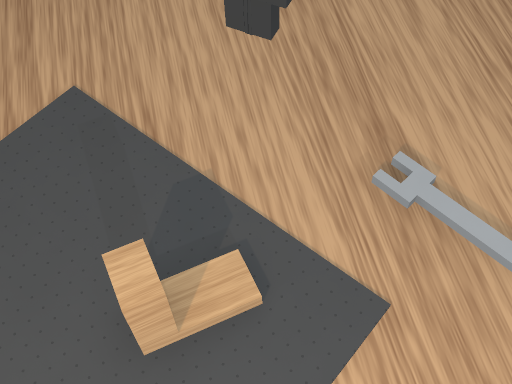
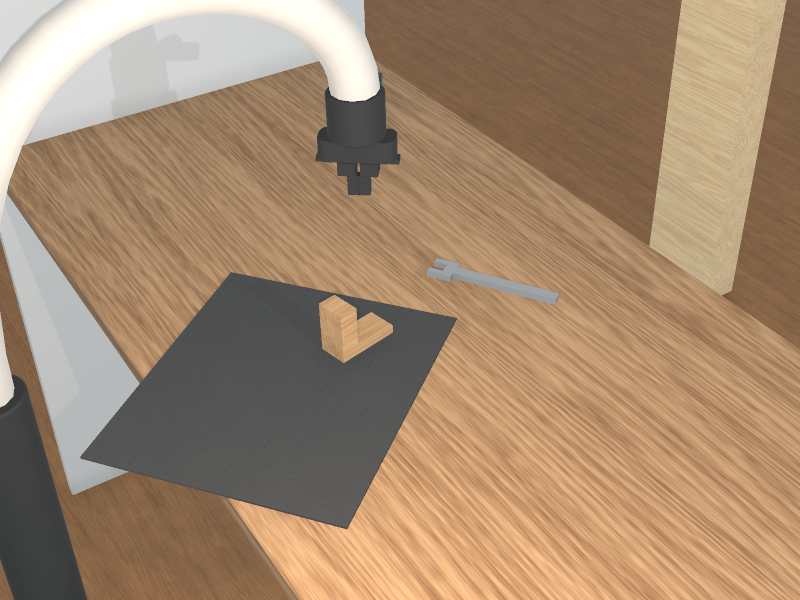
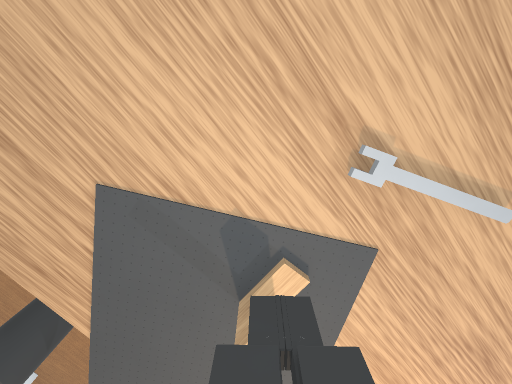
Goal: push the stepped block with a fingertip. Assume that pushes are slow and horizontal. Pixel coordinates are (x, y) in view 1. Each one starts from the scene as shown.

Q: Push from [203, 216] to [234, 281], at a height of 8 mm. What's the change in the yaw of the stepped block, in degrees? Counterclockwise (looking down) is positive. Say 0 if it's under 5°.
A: -29

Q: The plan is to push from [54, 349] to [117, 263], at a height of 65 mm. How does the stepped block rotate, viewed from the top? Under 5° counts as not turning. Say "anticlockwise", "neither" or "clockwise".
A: clockwise

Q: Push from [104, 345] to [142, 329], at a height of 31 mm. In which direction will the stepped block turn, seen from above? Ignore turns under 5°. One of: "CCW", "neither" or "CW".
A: CCW

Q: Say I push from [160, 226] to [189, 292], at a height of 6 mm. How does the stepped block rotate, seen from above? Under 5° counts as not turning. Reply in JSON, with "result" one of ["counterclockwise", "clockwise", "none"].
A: {"result": "clockwise"}

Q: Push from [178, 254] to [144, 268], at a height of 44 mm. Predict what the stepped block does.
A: It slides, and turns counterclockwise by about 25° (seen from above).

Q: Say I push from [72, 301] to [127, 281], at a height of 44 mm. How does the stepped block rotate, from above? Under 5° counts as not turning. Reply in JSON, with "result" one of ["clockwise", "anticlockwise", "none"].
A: {"result": "clockwise"}
